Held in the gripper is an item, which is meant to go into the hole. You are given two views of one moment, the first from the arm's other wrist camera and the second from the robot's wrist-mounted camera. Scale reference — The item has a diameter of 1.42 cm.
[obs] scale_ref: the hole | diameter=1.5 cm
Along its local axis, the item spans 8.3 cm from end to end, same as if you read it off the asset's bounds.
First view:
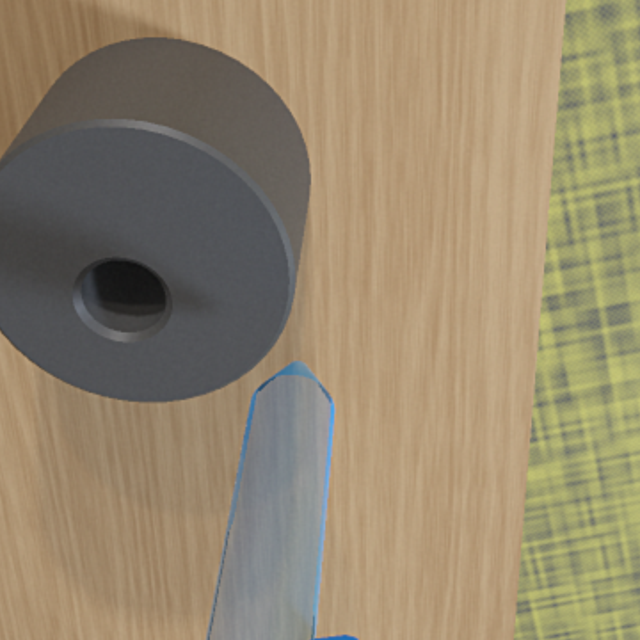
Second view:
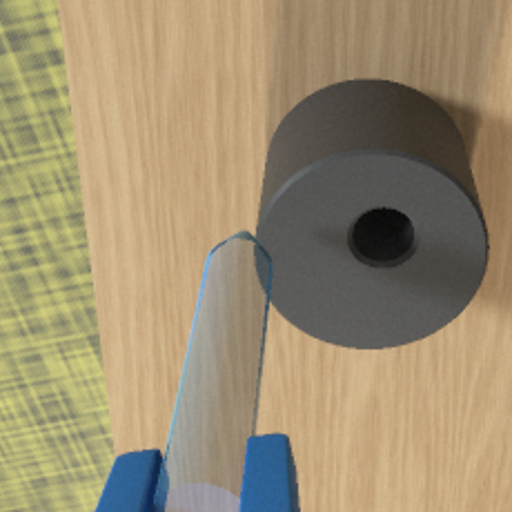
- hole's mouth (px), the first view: (122, 300)
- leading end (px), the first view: (297, 369)
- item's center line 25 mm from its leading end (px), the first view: (286, 453)
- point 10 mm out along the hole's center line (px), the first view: (111, 329)
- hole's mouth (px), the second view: (383, 237)
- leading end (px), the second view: (244, 236)
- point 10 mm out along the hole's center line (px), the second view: (385, 259)
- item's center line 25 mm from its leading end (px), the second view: (234, 300)
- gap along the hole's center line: 11.8 mm
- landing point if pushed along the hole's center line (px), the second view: (248, 210)
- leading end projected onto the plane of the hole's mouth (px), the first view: (302, 334)
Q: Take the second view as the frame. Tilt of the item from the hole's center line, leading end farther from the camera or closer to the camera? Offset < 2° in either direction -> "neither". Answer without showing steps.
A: neither
